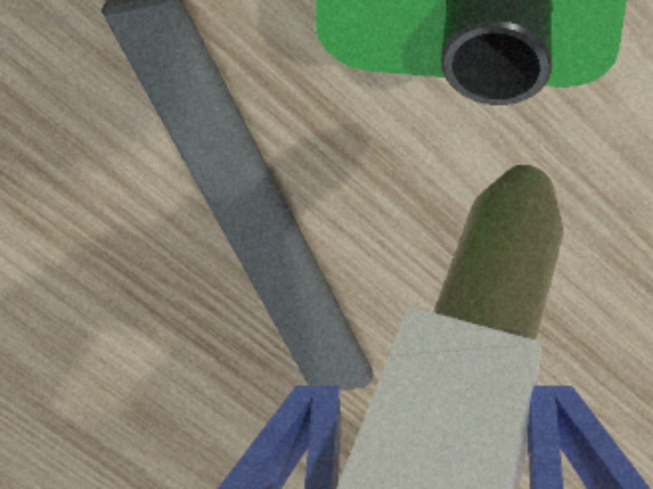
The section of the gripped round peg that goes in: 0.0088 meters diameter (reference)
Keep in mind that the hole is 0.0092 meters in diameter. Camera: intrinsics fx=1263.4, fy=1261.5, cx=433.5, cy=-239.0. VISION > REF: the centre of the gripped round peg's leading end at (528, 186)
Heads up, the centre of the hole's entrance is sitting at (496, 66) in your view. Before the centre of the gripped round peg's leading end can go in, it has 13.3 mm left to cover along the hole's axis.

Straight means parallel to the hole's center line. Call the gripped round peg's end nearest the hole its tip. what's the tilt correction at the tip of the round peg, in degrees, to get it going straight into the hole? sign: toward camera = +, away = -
+7°
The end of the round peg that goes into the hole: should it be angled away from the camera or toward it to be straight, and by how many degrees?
Toward the camera, 7°
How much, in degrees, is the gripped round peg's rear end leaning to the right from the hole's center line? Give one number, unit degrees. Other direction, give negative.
-11
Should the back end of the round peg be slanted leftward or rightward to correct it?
It should be slanted rightward.
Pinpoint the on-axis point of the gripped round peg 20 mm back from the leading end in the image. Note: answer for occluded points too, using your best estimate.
(477, 348)
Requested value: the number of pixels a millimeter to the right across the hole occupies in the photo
9.6
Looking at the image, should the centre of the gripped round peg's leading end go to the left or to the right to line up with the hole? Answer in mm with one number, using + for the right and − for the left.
-3.6
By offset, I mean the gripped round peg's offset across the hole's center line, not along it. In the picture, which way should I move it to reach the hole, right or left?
left
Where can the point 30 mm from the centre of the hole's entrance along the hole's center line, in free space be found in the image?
(483, 317)
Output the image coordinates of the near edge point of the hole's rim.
(496, 33)
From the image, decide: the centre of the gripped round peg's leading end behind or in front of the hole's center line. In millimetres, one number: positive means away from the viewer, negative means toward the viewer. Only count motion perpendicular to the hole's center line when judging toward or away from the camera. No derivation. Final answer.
+2.7
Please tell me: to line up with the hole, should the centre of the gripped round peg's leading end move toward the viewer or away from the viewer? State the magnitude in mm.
2.7 mm toward
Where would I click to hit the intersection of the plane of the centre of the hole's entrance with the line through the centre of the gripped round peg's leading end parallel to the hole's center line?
(529, 87)
